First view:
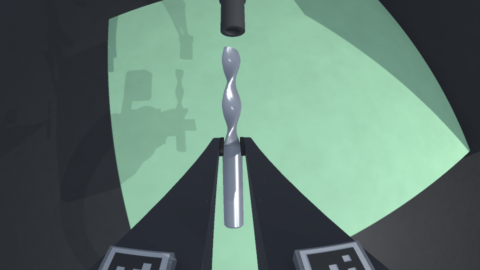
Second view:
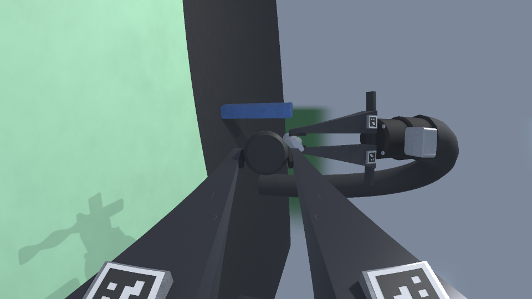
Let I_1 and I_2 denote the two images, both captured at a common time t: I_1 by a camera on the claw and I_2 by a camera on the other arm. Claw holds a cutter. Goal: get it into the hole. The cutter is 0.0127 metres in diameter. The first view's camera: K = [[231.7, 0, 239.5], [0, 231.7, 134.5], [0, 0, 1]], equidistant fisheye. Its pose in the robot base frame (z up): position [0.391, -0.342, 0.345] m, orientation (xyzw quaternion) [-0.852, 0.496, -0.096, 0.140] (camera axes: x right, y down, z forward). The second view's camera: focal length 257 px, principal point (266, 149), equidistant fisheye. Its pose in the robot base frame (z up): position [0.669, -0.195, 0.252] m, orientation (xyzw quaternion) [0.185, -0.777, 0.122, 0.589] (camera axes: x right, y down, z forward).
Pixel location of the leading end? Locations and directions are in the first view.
(231, 49)
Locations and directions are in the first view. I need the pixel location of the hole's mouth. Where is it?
(232, 31)
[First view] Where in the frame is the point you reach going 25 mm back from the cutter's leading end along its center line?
(231, 83)
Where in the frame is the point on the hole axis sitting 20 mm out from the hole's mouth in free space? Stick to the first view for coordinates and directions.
(233, 52)
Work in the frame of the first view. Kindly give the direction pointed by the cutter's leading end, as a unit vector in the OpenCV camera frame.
[-0.02, -1.00, 0.08]
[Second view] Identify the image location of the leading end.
(297, 145)
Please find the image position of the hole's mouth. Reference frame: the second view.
(265, 146)
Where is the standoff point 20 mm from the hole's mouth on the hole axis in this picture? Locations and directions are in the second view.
(265, 144)
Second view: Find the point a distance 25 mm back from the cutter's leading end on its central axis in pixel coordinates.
(295, 143)
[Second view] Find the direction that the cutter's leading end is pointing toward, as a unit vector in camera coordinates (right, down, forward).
[-0.02, 0.10, -1.00]
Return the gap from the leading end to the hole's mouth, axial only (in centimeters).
2.90
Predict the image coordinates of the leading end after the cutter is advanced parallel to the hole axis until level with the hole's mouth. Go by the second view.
(303, 148)
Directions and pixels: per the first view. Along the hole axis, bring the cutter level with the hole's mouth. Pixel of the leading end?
(230, 15)
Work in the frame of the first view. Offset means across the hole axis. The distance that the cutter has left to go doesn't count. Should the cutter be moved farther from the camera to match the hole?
Yes
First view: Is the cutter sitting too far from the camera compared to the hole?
No
